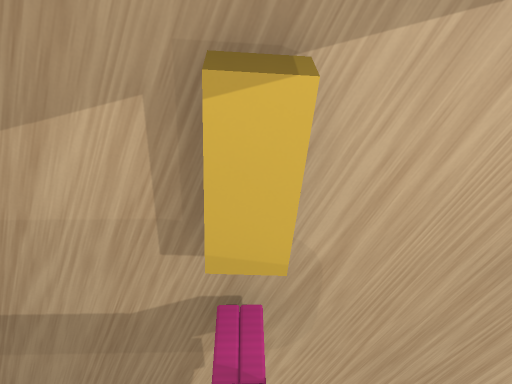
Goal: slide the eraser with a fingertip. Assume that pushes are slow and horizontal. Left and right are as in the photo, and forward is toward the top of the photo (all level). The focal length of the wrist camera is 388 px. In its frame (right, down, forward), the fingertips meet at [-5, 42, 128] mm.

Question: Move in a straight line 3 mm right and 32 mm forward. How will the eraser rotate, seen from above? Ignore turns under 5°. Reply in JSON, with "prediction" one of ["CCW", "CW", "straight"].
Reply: {"prediction": "straight"}

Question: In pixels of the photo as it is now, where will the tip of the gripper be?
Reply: [246, 248]
